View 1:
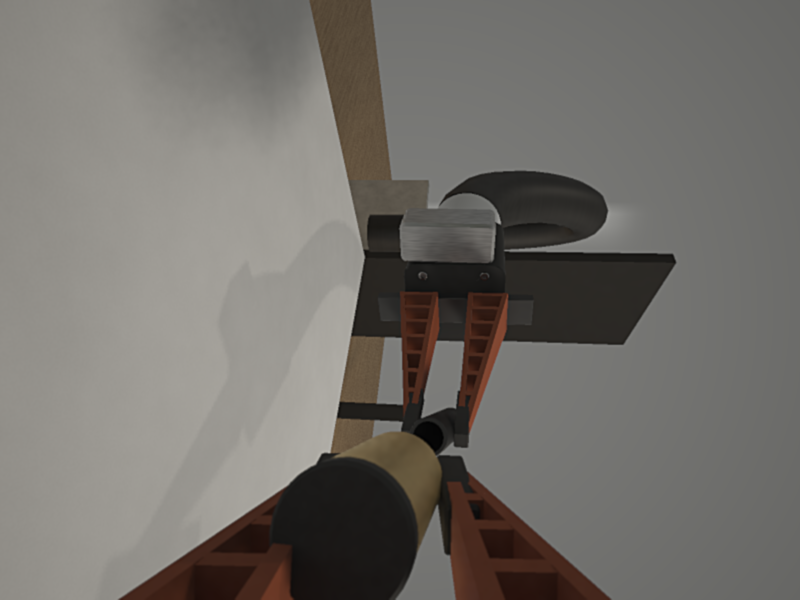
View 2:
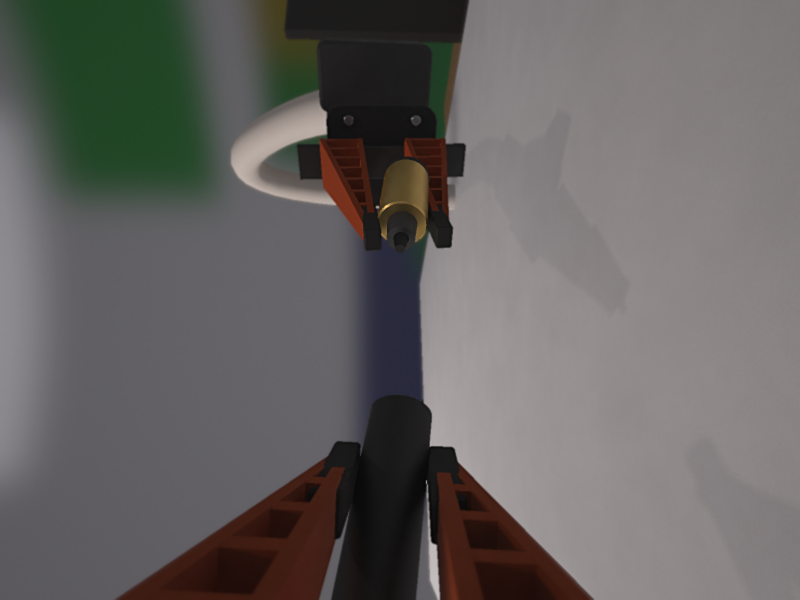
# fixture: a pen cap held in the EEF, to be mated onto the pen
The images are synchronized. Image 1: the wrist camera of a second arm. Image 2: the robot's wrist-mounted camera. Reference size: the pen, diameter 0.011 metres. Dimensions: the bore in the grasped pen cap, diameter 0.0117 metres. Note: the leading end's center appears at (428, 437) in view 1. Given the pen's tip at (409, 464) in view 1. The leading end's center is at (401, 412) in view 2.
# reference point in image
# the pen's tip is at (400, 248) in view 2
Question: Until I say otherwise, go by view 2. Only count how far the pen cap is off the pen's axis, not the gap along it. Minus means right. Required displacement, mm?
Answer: 4 mm
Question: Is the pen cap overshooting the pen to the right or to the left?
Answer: right
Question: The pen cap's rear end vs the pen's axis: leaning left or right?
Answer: Left
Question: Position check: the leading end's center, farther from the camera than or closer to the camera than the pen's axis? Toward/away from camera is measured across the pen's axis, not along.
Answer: Farther
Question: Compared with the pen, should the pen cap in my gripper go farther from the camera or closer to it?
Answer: It should go closer to the camera.
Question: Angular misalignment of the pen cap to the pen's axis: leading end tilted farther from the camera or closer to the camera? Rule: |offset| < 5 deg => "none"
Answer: none
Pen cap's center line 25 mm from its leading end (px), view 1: (440, 429)
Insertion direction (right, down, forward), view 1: [-0.18, -0.16, -0.97]
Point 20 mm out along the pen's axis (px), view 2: (396, 287)
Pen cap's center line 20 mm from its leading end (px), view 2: (389, 495)
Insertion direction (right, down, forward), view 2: [0.04, -0.68, 0.73]
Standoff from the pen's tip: 6.3 cm
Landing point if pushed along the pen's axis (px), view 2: (411, 253)
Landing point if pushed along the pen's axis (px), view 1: (393, 470)
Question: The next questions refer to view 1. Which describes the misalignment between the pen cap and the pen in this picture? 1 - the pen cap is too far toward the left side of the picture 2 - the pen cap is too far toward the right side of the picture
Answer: 1
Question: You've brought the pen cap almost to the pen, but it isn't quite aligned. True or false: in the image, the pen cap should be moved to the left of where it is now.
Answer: False
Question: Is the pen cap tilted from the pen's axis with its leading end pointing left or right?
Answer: Left
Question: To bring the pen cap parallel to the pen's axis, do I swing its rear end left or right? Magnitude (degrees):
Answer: 4 deg left
